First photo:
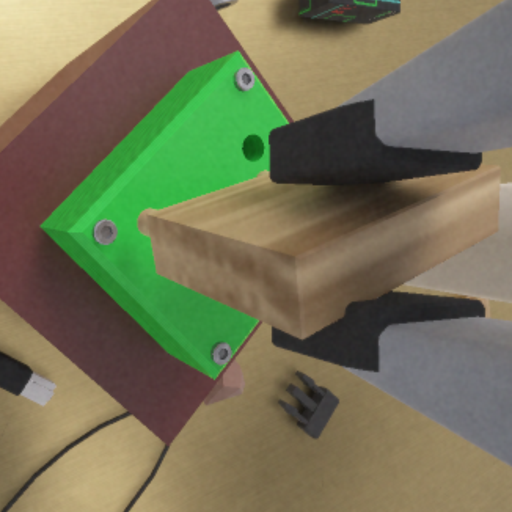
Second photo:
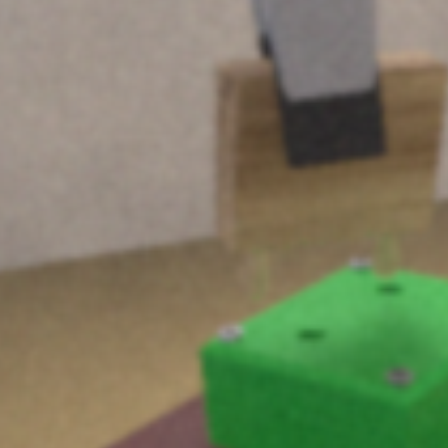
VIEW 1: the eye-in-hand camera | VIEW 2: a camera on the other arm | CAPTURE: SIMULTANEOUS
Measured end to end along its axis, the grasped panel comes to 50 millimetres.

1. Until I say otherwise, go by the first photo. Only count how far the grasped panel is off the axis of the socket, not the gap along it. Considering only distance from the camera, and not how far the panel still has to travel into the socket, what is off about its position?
It is too close to the camera

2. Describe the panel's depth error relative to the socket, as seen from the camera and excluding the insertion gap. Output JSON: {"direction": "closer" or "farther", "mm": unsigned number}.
{"direction": "closer", "mm": 7.3}

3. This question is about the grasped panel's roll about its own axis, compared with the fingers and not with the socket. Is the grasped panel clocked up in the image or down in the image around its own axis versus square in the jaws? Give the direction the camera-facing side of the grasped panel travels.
Down

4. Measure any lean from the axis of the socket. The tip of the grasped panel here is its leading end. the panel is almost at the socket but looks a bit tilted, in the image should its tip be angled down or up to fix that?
its tip should be angled down.

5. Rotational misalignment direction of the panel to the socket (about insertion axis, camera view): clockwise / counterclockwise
clockwise

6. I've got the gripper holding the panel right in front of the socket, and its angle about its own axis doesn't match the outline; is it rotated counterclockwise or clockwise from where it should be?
It's rotated 30° clockwise from where it should be.

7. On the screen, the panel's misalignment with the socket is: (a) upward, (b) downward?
(b) downward

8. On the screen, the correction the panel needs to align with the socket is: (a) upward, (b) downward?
(a) upward

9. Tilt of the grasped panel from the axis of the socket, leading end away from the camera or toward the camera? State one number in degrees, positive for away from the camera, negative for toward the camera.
-5

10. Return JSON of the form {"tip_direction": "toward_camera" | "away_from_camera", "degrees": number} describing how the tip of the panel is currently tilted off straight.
{"tip_direction": "toward_camera", "degrees": 5}

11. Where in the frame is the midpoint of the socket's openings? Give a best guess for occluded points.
(214, 193)

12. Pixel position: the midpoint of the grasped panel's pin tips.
(208, 200)

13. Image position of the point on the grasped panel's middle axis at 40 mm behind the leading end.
(359, 231)

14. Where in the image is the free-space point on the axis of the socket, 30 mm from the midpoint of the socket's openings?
(299, 192)

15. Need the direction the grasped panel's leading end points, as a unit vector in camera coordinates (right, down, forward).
[-0.52, -0.18, 0.84]

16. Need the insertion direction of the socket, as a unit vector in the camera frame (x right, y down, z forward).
[-0.44, -0.06, 0.90]

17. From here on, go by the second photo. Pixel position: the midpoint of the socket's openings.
(351, 310)

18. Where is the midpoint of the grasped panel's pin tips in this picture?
(321, 282)

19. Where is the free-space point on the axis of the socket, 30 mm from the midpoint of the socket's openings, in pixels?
(347, 185)

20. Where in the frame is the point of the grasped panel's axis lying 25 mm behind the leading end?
(328, 179)

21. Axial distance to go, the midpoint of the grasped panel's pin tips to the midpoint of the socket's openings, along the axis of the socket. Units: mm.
8.5 mm

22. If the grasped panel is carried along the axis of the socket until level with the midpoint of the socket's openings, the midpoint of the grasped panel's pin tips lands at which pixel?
(322, 316)

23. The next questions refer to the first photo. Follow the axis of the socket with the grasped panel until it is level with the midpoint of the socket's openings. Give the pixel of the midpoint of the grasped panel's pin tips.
(189, 200)
